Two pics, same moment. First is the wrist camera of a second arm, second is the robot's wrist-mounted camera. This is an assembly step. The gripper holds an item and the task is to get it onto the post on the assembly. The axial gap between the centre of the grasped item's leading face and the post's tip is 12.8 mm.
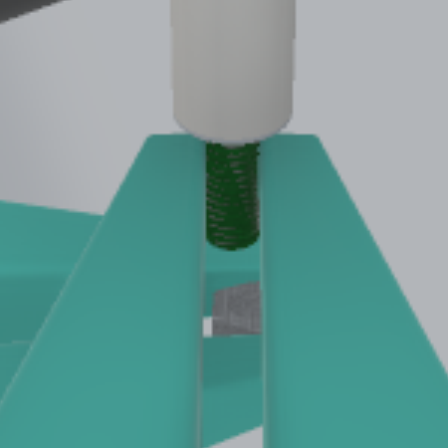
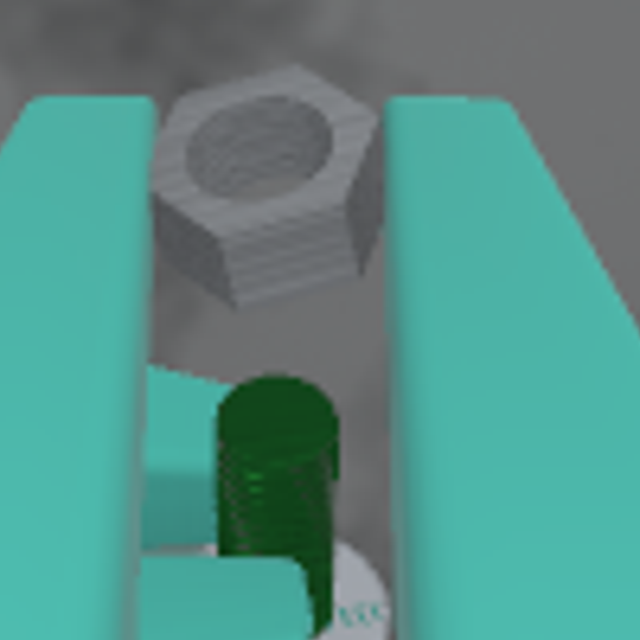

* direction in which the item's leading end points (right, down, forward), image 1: [-0.01, -0.92, -0.38]
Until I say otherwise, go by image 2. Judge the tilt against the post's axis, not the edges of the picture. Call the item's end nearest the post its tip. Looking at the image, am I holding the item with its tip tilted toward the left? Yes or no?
No
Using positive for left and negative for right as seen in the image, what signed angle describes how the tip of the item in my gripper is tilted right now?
-10°
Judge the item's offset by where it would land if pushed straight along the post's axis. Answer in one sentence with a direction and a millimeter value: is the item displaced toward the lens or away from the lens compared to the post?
It is displaced 4 mm away from the lens.
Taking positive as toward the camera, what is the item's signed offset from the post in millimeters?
-4 mm
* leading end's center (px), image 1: (257,303)
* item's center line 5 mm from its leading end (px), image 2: (264,169)
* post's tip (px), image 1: (231,234)
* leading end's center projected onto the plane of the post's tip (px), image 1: (259,231)
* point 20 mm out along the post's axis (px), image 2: (277,185)
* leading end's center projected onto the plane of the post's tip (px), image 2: (278,372)
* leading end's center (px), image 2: (278,228)
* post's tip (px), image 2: (276,417)
